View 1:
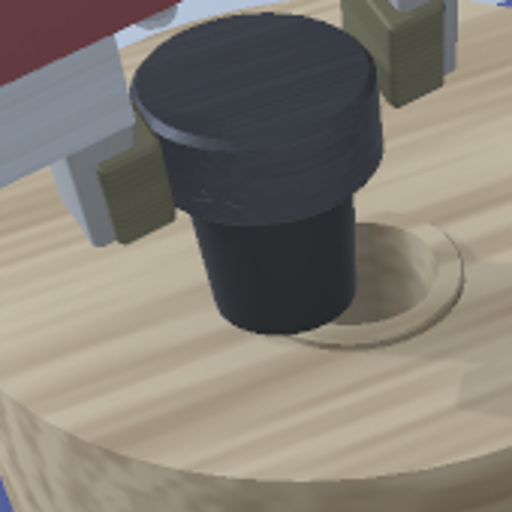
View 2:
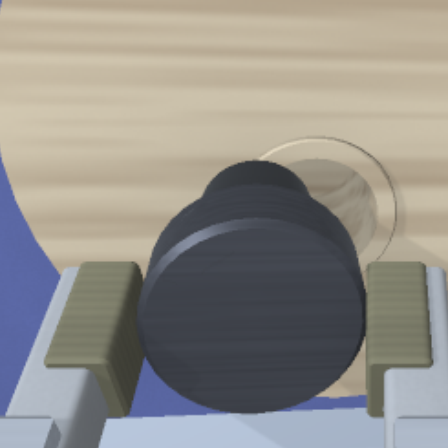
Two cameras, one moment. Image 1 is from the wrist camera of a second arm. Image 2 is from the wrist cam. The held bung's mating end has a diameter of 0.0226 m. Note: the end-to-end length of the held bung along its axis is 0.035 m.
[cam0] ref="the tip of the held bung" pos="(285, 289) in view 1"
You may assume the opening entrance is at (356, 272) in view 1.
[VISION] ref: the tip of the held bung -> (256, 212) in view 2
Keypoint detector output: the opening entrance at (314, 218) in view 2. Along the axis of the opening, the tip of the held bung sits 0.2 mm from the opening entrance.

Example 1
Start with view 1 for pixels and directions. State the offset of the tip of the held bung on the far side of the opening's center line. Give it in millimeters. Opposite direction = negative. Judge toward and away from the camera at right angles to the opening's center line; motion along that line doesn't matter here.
-2.2
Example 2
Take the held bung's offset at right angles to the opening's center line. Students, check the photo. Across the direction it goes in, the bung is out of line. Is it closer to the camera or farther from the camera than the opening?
Closer
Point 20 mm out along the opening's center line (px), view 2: (322, 275)
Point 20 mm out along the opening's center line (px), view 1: (342, 154)
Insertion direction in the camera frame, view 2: [-0.13, -0.35, 0.93]
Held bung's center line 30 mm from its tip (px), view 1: (257, 106)
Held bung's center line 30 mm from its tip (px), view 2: (255, 305)
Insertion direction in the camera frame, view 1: [0.02, 0.67, 0.74]
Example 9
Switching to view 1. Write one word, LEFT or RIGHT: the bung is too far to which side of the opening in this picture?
LEFT
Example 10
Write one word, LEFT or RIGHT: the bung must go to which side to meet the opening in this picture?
RIGHT
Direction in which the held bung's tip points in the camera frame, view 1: [0.01, 0.68, 0.74]
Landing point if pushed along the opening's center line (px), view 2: (256, 211)
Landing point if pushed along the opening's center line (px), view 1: (285, 290)
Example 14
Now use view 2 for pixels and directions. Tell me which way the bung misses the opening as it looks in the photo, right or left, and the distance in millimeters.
Left, 10.4 millimeters
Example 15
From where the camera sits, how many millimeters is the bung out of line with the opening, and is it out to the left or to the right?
10.4 mm, to the left
